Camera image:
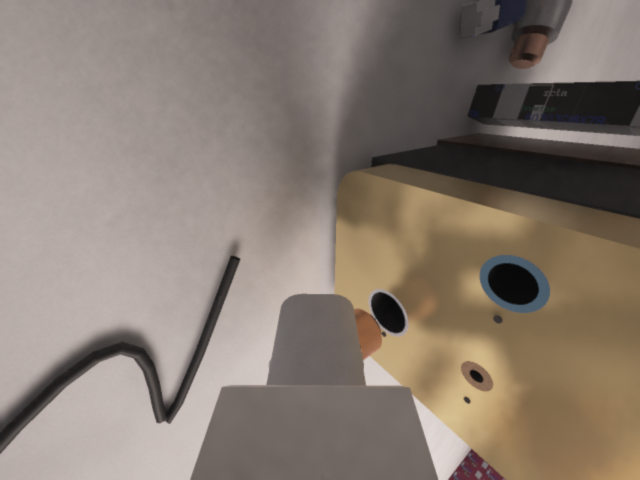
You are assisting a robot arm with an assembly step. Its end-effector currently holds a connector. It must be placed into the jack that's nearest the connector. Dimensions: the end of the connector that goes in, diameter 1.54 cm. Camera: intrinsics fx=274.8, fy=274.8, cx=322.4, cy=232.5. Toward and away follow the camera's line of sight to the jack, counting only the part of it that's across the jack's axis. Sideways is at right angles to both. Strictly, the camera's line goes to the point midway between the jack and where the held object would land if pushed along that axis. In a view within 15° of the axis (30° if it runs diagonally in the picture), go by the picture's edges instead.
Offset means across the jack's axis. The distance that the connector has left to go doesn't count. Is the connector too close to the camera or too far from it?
Too far
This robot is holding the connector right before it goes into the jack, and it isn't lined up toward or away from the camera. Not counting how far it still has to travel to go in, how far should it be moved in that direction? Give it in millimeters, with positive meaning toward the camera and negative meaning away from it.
+1.9 mm
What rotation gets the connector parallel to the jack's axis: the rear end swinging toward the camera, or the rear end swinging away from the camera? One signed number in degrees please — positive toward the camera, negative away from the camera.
-1.1
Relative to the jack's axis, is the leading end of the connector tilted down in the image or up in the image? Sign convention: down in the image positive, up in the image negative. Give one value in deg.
0.7
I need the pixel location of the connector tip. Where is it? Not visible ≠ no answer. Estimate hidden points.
x=369, y=326
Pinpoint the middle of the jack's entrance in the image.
x=387, y=312
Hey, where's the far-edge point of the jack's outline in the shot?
x=376, y=319
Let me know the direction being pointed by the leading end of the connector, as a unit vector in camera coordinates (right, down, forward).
[0.79, -0.26, 0.56]
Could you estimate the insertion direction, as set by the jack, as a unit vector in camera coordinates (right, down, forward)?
[0.79, -0.28, 0.55]
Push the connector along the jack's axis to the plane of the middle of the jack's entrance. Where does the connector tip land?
x=385, y=315
